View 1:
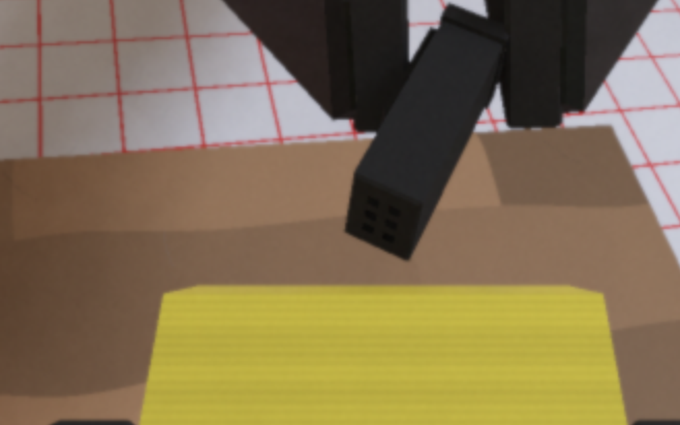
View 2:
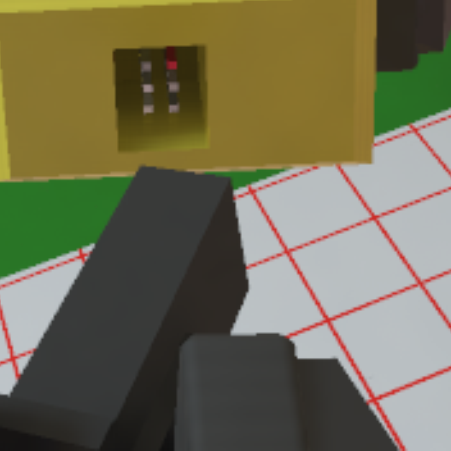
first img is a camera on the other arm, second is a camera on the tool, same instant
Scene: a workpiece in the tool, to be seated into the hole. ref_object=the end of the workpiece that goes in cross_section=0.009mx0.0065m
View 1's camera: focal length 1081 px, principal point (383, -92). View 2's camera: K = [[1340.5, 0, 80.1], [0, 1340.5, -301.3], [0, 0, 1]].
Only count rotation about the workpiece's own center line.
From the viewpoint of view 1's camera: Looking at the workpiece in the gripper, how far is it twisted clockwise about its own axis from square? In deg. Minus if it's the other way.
+10

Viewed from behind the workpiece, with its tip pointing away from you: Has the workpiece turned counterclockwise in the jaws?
Yes
